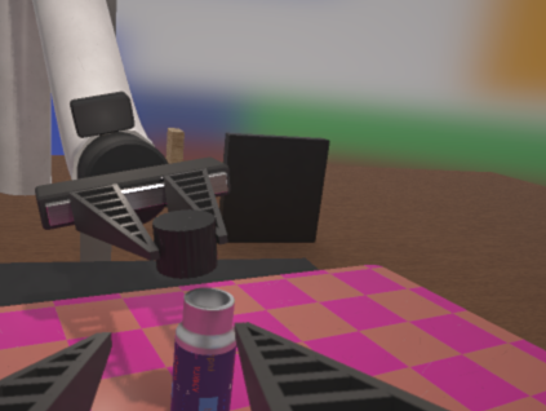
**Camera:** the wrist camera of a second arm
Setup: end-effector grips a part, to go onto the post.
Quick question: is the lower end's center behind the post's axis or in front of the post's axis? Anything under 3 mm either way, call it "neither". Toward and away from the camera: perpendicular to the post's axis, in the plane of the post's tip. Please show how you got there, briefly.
Lower end at (187, 265), post at (209, 297)
Gap along the axis ≈ 10.5 mm
Pushed straight on, it lands at (186, 282)
Its miss has a component of 13.1 px away from the viewer
Scale that way ≈ 0.77 px/mm
Offset = 13.1 / 0.77 = 17.0 mm
Answer: Behind
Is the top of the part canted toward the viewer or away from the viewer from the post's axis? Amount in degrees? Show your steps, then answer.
If it were straight, the part would be seen about 69° from end-on
It's seen about 65° from end-on
Its top leans 69 - 65 = 4° toward the viewer, so its lower end points away from the viewer
Answer: 4 deg toward
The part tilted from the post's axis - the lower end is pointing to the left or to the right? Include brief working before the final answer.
Lower end at (187, 265)
20 mm back along its center line: (184, 231)
If it were straight, that would be at (189, 230)
The difference has a component of 4.8 px to the left
At about 1.88 px/mm, that's 4.8 / 1.88 = 2.6 mm
Its top leans asin(2.6 / 20) = 7° that way, so its lower end points to the right
Answer: Right
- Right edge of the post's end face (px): (233, 299)
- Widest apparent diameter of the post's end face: 49 px
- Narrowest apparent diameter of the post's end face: 21 px
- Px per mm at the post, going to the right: 1.9
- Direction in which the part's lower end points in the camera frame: [0.04, 0.94, 0.35]
